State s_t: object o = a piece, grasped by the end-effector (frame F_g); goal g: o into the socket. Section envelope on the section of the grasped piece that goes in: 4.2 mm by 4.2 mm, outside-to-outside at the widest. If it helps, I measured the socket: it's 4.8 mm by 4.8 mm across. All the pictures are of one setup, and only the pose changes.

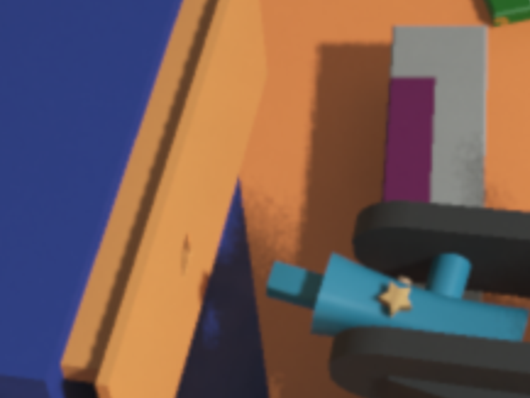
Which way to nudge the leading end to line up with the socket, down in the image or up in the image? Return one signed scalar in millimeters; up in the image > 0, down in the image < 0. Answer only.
1.8
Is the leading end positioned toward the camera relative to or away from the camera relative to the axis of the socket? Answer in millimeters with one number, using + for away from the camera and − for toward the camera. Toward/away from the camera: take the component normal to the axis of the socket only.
2.1
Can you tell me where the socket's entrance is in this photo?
(185, 255)
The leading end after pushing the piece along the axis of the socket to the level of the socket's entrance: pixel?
(188, 269)
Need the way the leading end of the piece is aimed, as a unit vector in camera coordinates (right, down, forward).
[-0.95, -0.28, 0.11]

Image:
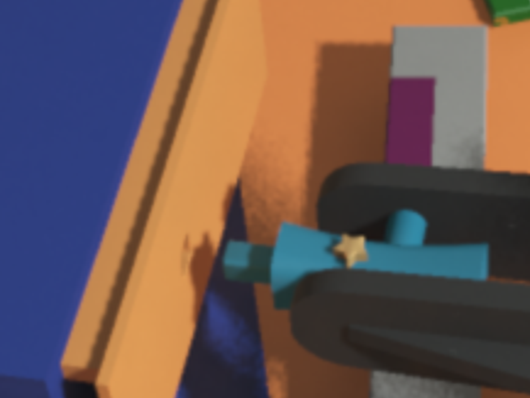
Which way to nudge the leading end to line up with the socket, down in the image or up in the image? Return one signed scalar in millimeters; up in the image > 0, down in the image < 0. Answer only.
0.0
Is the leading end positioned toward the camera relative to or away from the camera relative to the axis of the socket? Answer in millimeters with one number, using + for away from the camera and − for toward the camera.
0.0
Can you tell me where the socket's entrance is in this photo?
(185, 255)
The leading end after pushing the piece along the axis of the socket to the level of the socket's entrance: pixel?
(185, 255)
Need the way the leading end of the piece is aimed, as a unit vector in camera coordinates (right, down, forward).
[-0.97, -0.12, 0.22]

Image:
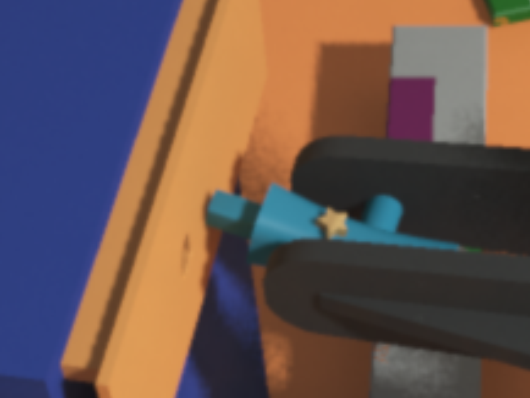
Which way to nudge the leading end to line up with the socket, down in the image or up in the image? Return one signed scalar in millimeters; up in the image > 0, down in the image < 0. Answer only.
-7.1
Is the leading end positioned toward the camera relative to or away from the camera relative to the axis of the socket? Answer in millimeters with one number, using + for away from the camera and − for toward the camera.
8.4
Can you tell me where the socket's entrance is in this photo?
(185, 255)
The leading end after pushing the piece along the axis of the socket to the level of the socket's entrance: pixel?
(205, 206)
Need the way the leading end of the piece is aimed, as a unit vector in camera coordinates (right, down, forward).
[-0.94, -0.32, 0.10]

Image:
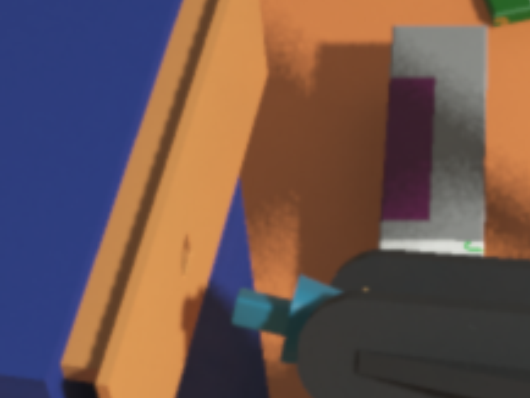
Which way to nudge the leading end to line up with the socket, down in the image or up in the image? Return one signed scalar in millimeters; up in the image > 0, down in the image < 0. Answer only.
6.0
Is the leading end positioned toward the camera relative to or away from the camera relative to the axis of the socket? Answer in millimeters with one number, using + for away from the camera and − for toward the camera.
-4.5
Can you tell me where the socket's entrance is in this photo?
(185, 255)
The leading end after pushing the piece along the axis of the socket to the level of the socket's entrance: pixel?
(173, 298)
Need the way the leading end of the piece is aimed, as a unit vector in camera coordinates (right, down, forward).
[-0.97, -0.23, 0.07]

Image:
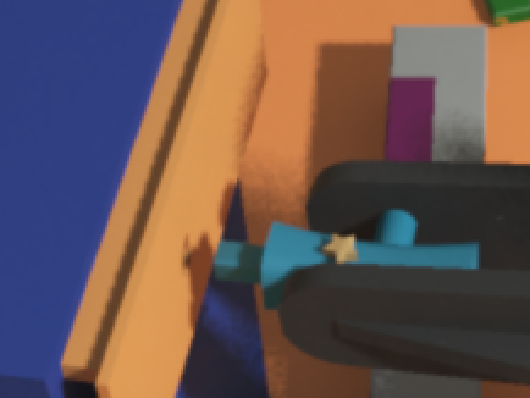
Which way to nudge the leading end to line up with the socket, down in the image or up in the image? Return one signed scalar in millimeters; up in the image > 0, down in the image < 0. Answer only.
0.1
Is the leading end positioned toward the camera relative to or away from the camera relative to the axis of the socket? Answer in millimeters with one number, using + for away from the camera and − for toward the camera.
0.0
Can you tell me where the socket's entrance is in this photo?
(185, 255)
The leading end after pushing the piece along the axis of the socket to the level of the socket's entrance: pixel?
(185, 256)
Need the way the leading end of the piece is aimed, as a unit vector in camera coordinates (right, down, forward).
[-0.97, -0.11, 0.22]

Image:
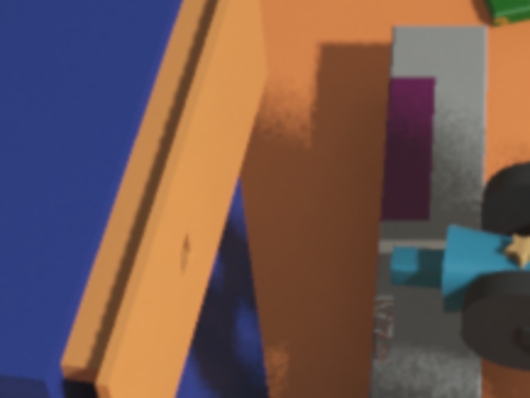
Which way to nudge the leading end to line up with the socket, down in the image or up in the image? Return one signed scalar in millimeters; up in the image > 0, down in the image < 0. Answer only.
-1.8
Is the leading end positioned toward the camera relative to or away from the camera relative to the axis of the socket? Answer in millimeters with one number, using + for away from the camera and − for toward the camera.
2.3
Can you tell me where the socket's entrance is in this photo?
(185, 255)
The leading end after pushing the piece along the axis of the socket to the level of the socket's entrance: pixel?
(191, 242)
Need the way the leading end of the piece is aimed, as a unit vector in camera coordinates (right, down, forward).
[-0.97, -0.08, 0.21]

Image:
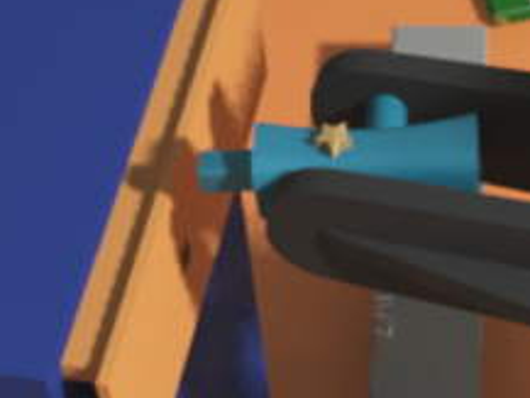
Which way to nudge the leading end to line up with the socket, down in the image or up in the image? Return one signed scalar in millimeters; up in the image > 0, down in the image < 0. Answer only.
-11.1
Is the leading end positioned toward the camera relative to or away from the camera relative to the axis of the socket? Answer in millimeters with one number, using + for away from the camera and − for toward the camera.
-17.7
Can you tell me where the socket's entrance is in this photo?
(185, 255)
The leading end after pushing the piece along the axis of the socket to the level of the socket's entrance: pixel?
(162, 168)
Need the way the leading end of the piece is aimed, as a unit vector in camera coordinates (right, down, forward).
[-0.98, 0.02, 0.17]

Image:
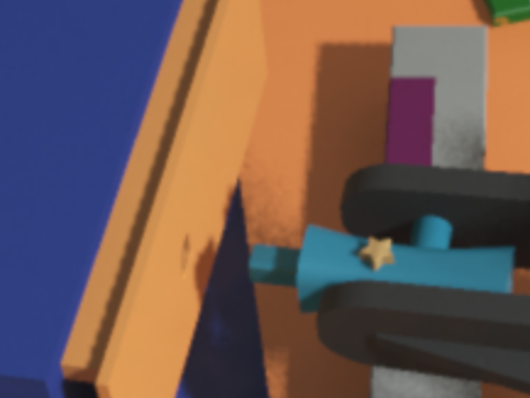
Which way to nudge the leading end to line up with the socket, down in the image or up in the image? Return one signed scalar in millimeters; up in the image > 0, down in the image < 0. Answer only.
0.0
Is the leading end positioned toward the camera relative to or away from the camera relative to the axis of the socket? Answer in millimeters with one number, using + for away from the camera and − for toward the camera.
0.0
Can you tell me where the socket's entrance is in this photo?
(185, 255)
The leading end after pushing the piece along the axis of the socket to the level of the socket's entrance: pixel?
(185, 255)
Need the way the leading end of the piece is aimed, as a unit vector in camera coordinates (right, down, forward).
[-0.97, -0.12, 0.22]
